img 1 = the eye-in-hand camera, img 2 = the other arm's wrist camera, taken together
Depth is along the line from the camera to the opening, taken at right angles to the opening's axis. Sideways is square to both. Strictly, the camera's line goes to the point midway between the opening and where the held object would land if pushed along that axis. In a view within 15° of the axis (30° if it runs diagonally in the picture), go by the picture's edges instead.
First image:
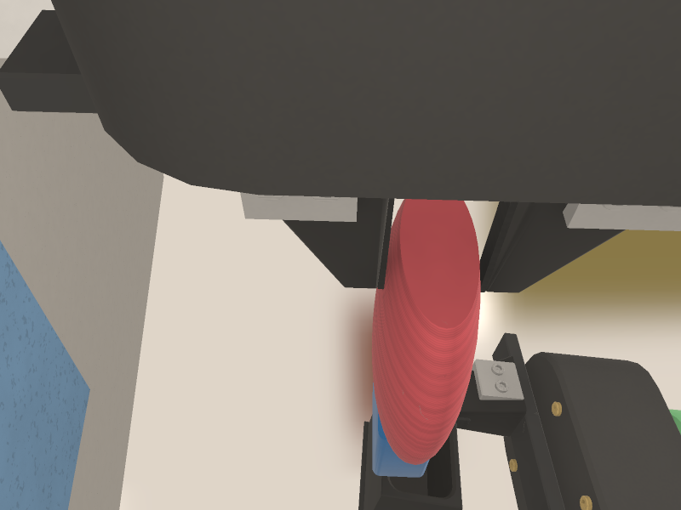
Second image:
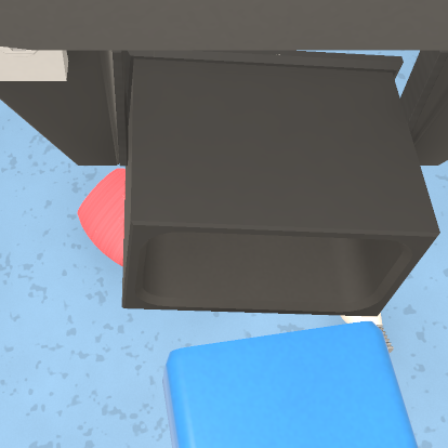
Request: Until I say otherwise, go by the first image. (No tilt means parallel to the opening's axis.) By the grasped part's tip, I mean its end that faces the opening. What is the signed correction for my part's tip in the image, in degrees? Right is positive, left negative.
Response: -4°
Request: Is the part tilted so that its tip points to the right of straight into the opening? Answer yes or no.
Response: yes
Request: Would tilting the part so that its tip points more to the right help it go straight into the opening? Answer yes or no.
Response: no
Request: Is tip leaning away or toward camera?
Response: away
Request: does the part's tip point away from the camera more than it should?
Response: yes
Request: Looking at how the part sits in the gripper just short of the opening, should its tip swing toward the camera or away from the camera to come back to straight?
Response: Its tip should swing 12° toward the camera.
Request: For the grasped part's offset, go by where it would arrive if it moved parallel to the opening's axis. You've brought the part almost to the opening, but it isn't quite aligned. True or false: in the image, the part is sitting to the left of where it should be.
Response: True
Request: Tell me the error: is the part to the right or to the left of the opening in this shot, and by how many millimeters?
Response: To the left, 9 millimeters
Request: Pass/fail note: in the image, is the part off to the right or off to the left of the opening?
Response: Off to the left
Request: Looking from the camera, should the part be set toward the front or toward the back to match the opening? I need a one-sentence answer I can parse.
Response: It should be set toward the back.
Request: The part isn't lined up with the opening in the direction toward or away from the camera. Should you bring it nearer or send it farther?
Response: Farther
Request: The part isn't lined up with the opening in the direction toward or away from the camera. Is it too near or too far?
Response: Too near
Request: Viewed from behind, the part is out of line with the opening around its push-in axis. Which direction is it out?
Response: Counterclockwise
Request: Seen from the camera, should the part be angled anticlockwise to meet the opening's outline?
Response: No
